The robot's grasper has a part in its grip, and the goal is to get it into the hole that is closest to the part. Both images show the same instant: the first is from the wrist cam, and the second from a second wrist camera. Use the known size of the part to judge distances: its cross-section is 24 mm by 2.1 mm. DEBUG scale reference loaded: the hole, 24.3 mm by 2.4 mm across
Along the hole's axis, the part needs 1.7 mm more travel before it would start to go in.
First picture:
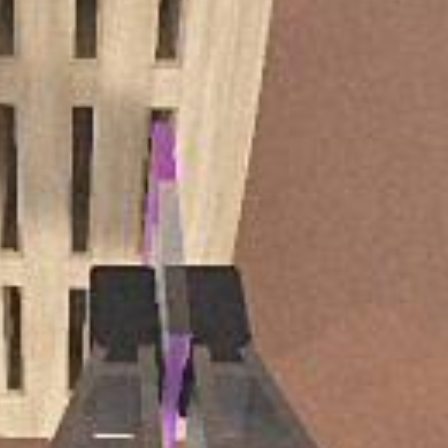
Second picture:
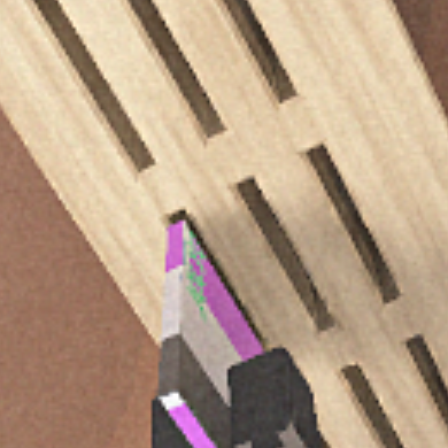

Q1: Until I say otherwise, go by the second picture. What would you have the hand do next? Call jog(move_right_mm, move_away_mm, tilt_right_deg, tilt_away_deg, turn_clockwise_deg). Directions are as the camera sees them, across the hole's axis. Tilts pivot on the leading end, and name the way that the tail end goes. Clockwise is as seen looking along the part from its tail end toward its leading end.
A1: jog(0.0, 0.1, 0, 0, 0)
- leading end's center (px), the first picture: (155, 199)
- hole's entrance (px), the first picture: (155, 189)
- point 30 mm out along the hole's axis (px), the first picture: (167, 380)
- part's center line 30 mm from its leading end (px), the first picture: (167, 394)
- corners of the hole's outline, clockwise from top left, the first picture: (151, 111), (172, 111), (157, 257), (139, 257)
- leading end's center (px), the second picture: (222, 298)
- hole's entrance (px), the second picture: (222, 291)
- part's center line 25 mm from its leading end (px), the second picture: (225, 431)
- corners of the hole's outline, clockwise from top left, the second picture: (166, 219), (184, 211), (272, 356), (255, 363)
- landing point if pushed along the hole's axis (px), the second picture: (222, 290)
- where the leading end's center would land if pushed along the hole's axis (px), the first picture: (154, 189)
